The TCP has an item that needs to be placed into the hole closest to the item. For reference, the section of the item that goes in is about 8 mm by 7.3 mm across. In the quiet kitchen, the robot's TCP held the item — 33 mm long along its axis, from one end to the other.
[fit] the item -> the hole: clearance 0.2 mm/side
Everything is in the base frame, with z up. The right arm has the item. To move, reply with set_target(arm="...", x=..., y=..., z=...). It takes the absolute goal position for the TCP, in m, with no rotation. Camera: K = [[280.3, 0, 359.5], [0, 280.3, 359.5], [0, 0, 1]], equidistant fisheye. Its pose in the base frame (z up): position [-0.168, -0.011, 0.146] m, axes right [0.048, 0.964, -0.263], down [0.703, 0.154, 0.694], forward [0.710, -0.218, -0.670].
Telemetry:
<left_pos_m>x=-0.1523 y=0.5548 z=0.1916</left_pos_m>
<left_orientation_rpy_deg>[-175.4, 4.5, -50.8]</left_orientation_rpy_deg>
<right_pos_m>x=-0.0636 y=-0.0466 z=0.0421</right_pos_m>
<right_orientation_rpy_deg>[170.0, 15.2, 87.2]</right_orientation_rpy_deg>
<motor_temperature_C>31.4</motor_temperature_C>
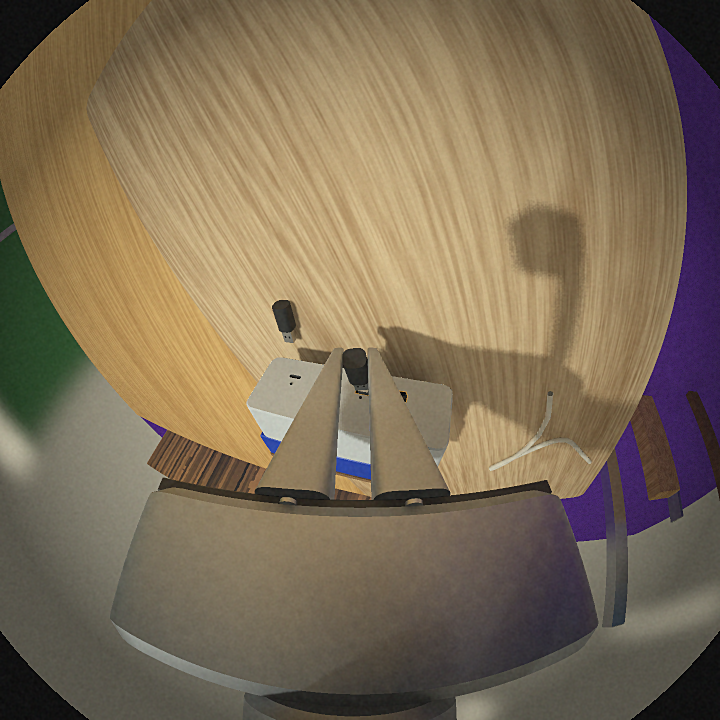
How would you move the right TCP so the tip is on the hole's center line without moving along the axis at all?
set_target(arm="right", x=-0.0636, y=-0.0468, z=0.0392)
